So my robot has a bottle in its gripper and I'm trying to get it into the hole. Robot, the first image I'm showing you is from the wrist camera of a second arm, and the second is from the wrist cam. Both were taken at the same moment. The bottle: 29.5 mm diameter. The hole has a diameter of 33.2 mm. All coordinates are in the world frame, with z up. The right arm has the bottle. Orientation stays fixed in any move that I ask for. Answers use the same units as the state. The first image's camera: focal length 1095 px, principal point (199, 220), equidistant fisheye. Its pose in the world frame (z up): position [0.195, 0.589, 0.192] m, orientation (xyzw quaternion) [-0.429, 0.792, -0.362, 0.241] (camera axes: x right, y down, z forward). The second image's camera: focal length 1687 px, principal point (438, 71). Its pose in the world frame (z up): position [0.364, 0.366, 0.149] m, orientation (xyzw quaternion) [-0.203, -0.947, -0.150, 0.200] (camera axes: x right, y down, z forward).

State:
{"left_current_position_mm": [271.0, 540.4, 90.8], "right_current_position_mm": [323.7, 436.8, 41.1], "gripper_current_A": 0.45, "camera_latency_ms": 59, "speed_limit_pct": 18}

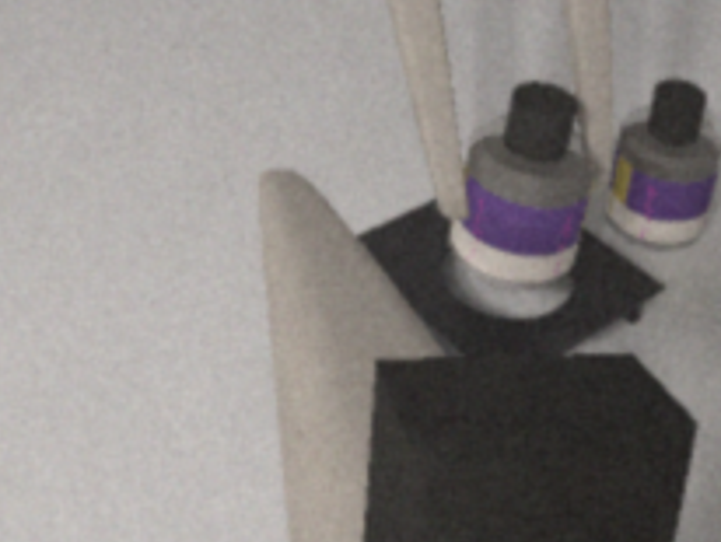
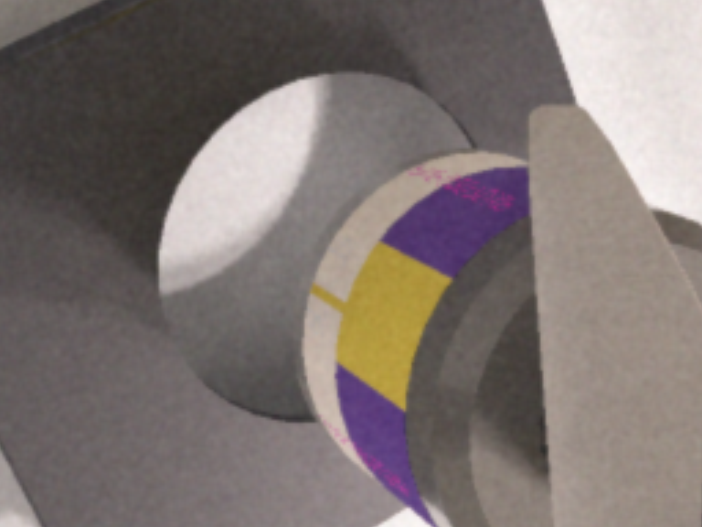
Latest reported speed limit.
18%
